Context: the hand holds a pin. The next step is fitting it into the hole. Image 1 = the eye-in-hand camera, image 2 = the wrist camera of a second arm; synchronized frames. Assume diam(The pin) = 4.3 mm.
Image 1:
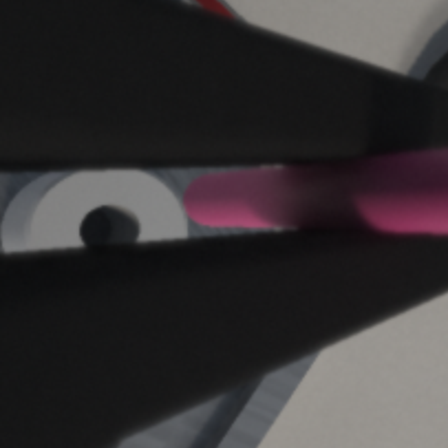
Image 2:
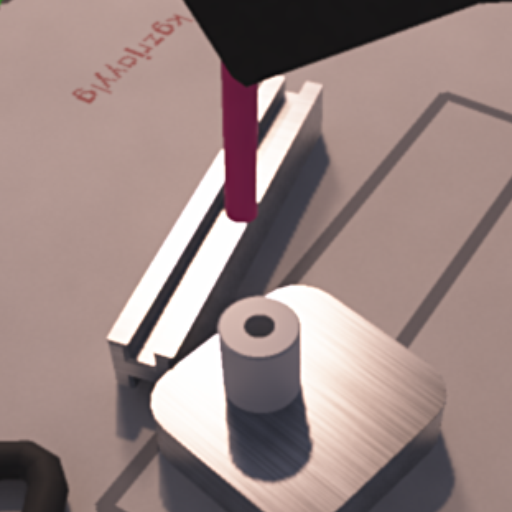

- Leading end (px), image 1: (214, 199)
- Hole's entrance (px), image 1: (110, 229)
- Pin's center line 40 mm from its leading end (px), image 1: (383, 193)
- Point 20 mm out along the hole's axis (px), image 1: (163, 230)
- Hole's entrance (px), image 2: (259, 326)
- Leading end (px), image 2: (241, 212)
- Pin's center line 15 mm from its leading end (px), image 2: (240, 117)
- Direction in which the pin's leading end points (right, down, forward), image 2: [-0.02, 0.62, 0.79]
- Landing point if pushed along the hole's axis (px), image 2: (248, 340)
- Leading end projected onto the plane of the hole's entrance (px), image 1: (138, 203)
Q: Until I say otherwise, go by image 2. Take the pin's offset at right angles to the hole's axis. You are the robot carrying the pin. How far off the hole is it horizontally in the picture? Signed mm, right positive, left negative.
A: -2 mm
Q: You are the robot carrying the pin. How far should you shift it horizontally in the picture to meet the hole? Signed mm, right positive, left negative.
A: +2 mm
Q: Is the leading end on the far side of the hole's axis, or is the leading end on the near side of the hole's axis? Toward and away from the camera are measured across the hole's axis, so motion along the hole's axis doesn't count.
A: Near side
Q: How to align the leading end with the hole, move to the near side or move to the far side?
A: Far side
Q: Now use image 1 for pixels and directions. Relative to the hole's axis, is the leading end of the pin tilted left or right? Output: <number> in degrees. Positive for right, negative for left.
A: +2
